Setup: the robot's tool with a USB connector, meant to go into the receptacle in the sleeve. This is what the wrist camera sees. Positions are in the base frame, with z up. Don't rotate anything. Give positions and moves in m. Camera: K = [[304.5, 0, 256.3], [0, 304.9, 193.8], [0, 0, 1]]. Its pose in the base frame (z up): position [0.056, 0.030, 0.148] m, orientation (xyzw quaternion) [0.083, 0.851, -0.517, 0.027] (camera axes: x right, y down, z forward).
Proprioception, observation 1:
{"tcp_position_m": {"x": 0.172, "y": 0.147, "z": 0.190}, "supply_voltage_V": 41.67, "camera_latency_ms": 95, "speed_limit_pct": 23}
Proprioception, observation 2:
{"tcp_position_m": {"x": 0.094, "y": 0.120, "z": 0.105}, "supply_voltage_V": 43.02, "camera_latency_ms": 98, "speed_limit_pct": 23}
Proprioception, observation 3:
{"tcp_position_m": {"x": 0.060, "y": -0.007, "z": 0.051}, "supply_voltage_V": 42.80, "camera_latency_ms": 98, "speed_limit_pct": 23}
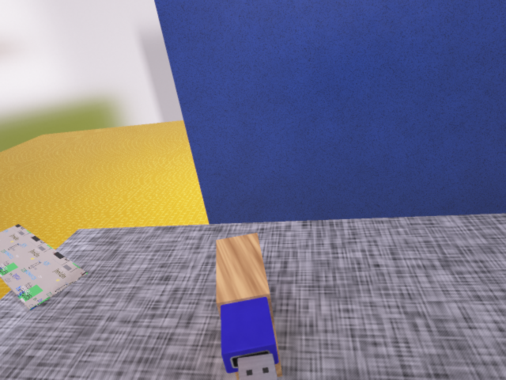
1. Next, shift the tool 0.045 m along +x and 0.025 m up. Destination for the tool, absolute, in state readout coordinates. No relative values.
{"x": 0.105, "y": -0.007, "z": 0.076}
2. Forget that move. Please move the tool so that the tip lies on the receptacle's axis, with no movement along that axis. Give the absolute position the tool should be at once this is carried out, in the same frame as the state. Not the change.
{"x": 0.062, "y": -0.007, "z": 0.049}
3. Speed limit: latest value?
23%
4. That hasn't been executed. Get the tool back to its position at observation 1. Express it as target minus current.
{"x": 0.112, "y": 0.154, "z": 0.139}
